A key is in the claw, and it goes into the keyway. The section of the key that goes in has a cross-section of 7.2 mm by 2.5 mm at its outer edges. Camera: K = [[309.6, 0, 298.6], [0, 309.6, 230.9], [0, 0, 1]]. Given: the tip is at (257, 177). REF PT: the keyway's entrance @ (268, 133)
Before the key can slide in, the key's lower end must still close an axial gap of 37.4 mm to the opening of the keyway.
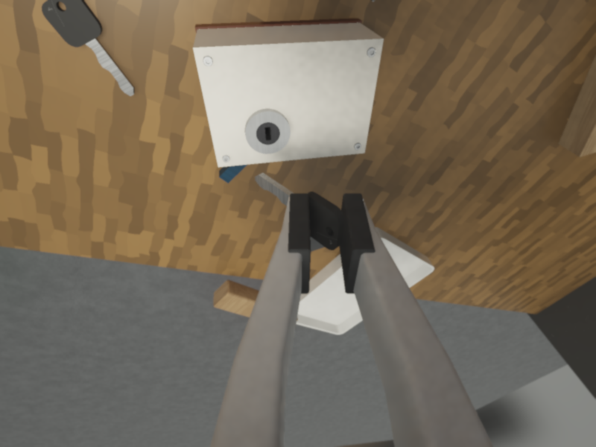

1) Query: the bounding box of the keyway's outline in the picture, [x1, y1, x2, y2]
[264, 126, 271, 140]
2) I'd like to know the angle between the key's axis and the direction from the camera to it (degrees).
48°
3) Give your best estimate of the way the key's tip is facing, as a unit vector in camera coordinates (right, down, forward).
[-0.69, -0.51, 0.51]
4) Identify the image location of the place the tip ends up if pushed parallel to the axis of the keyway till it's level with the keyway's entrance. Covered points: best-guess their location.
(251, 139)
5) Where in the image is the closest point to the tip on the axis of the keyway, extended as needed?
(276, 171)
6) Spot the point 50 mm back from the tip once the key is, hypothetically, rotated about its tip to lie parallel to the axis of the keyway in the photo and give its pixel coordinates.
(269, 258)
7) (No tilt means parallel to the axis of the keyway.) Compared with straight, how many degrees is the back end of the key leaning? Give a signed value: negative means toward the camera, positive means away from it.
+4°
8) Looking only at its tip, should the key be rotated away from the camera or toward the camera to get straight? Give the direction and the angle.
Away from the camera, 4°
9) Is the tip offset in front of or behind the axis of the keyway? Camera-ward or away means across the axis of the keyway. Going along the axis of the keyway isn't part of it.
behind
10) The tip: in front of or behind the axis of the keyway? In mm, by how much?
behind, 1.5 mm
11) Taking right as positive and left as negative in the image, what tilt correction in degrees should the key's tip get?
33°
